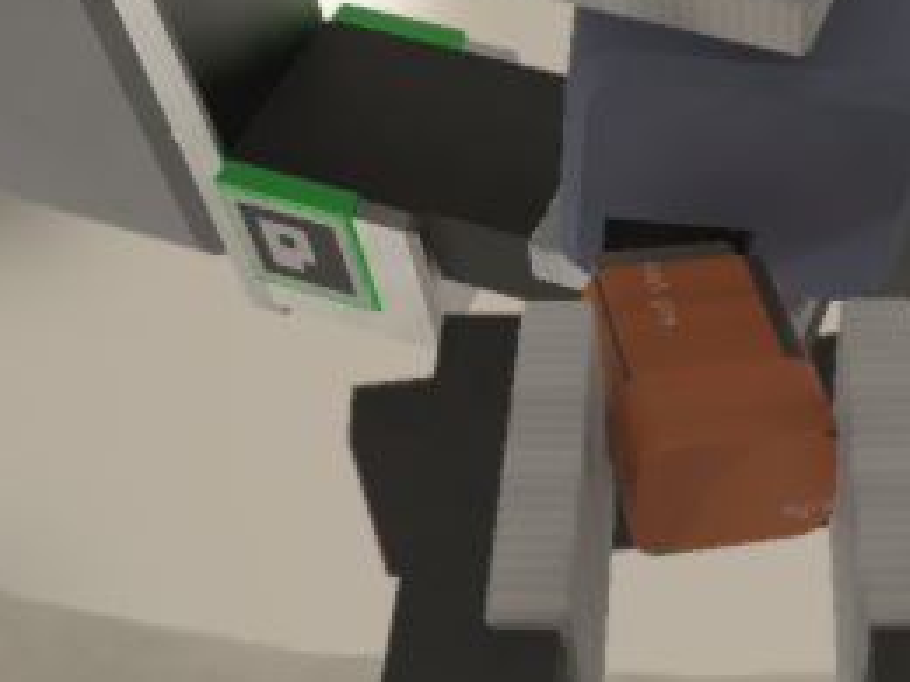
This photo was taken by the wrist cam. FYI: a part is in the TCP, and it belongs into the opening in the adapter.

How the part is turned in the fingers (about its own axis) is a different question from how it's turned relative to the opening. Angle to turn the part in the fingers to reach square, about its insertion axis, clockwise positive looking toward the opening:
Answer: -7°
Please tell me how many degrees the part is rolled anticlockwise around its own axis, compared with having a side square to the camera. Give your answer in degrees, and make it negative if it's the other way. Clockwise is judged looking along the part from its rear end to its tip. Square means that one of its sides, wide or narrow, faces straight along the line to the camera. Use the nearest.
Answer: -19
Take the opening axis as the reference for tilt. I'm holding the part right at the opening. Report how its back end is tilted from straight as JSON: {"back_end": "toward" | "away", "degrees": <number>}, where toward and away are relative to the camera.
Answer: {"back_end": "toward", "degrees": 13}
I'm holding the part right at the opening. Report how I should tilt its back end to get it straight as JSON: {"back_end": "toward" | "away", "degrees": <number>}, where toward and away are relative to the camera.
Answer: {"back_end": "away", "degrees": 13}
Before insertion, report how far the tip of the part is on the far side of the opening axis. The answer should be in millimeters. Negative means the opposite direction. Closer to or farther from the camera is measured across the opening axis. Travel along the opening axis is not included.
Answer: 1
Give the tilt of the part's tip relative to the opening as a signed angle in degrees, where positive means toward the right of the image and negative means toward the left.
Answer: -15°
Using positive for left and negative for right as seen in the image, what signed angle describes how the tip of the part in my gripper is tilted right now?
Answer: 15°
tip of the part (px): (658, 270)
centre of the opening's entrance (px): (677, 245)
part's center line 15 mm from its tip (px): (698, 380)
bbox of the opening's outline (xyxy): [601, 217, 755, 272]
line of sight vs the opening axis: 53°
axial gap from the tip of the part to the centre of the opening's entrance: 2 mm
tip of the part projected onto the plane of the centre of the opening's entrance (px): (659, 249)
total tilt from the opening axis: 20°
